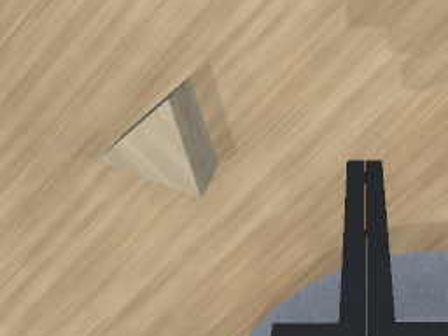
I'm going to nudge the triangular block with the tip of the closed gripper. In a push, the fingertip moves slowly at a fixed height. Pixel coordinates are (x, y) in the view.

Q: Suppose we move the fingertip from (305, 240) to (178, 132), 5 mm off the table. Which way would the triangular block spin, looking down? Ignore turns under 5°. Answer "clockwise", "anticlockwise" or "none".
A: clockwise
